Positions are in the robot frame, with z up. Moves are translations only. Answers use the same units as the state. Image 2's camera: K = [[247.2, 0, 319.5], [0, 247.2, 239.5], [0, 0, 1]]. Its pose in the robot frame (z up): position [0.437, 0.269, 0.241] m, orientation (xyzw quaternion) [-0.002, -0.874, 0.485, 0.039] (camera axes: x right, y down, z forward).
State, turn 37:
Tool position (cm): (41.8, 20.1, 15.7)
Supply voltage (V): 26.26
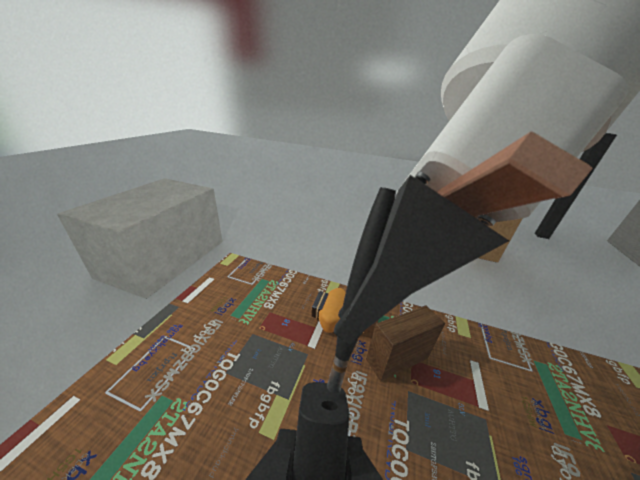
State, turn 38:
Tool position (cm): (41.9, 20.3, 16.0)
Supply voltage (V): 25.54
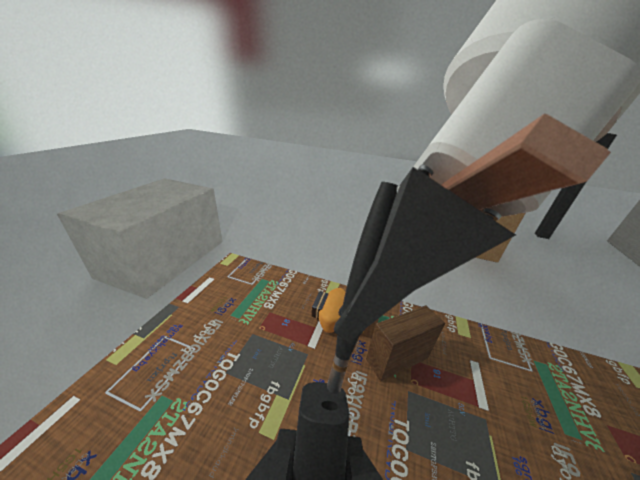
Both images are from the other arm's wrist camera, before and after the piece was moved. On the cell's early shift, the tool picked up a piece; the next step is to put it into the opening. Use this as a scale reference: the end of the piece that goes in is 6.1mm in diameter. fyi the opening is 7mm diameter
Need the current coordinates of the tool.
(41.9, 20.3, 16.0)
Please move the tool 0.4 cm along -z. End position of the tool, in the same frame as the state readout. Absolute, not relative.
(41.9, 20.3, 15.6)
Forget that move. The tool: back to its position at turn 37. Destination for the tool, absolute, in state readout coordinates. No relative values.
(41.8, 20.1, 15.7)
